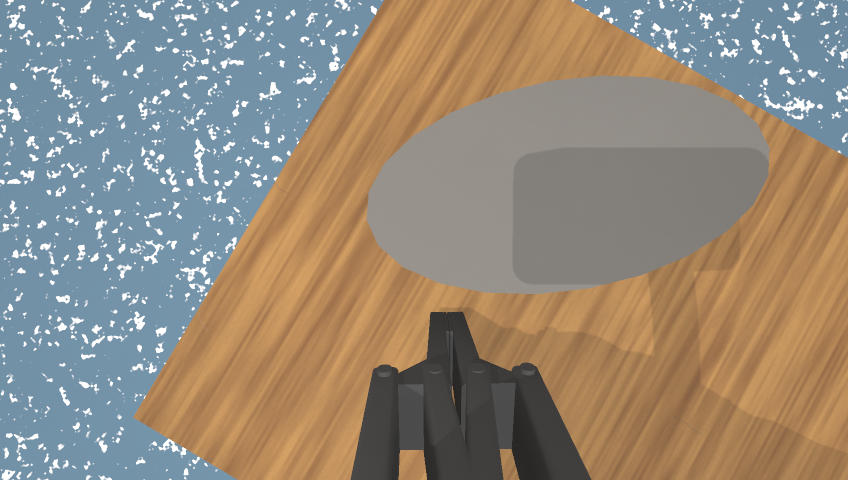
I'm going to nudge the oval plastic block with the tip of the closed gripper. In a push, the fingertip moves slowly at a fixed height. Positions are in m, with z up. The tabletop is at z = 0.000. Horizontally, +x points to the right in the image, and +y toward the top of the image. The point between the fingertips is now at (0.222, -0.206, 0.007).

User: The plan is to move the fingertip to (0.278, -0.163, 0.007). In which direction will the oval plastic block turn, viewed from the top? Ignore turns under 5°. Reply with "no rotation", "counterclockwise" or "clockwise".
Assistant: counterclockwise
